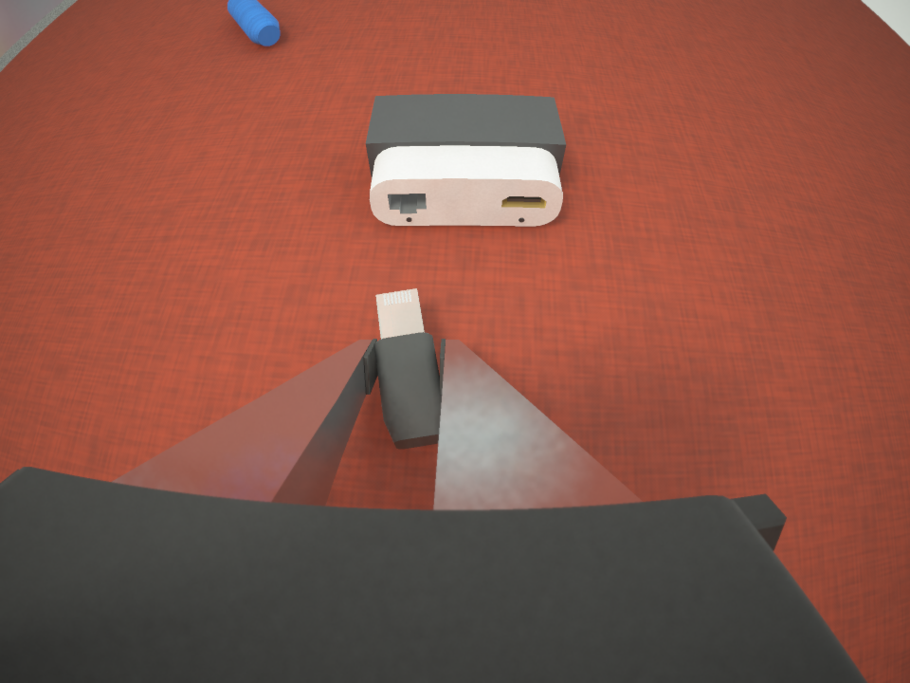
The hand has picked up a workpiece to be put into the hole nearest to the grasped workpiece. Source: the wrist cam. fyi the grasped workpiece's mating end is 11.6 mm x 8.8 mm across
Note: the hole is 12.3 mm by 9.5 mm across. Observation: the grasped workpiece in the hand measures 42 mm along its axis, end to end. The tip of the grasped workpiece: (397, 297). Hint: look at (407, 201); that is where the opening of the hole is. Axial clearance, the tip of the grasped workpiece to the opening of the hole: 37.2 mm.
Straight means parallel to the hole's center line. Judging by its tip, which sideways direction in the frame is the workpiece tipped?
Left

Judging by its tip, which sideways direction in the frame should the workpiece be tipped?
Right

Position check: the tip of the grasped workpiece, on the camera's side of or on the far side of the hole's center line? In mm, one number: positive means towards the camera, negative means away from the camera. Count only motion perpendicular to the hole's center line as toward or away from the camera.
-0.4

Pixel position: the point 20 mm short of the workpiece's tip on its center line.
(406, 361)

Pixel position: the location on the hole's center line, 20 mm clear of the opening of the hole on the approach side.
(403, 249)

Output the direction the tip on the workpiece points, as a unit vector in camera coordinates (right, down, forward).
[-0.18, -0.88, 0.43]

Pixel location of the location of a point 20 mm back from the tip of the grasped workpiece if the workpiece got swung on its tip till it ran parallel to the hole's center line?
(393, 361)

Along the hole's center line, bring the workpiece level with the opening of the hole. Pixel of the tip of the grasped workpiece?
(405, 202)
